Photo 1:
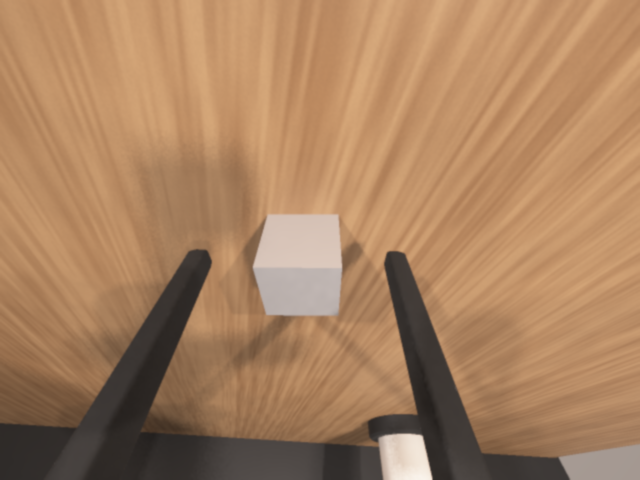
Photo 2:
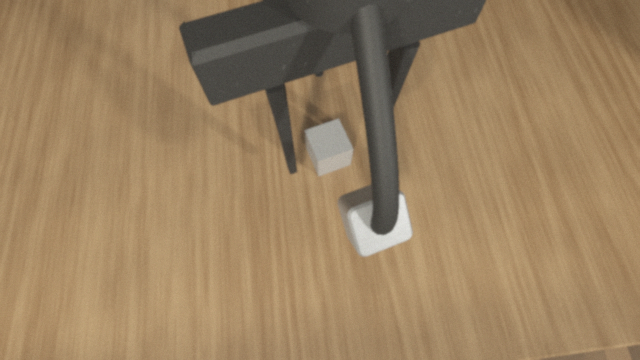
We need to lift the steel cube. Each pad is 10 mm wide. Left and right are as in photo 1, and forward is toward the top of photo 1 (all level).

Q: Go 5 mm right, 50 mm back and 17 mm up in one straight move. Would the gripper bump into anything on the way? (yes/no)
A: no
